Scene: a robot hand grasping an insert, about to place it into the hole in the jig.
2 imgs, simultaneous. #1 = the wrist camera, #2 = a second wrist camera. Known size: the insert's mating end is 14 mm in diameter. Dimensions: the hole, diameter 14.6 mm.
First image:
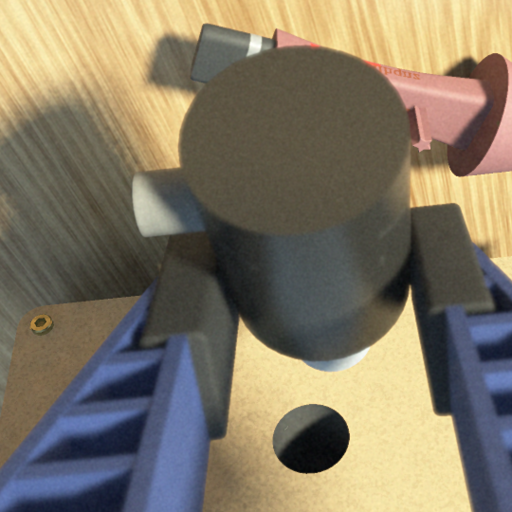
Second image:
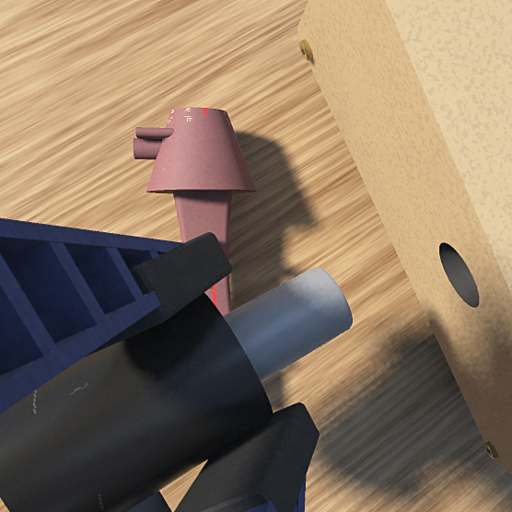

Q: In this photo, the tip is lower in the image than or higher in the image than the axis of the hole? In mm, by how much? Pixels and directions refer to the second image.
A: 7.8 mm higher
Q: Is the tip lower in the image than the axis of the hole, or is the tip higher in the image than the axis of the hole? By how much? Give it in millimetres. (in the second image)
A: 7.8 mm higher
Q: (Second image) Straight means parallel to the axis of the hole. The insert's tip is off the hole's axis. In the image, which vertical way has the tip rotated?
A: Up
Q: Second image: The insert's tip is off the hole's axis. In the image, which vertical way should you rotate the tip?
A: Down
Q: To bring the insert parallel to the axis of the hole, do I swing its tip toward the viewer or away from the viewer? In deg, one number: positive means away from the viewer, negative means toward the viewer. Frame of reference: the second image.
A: -10
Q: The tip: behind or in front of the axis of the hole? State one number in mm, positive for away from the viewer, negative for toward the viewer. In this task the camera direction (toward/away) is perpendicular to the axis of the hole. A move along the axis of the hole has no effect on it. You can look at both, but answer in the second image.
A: 4.9
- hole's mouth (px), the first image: (311, 437)
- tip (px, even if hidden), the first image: (332, 335)
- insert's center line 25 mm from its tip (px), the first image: (319, 266)
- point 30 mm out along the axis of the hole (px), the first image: (291, 349)
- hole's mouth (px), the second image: (458, 275)
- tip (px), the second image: (333, 297)
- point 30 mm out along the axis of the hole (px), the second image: (322, 348)
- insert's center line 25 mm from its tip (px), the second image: (214, 364)
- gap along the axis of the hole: 23.3 mm
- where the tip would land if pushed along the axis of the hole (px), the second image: (434, 244)
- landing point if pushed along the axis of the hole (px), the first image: (343, 404)
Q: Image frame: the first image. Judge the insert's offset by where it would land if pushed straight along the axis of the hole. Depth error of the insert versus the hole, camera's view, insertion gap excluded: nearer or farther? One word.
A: farther
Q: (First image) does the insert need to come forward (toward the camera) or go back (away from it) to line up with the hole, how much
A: forward, 5.8 mm
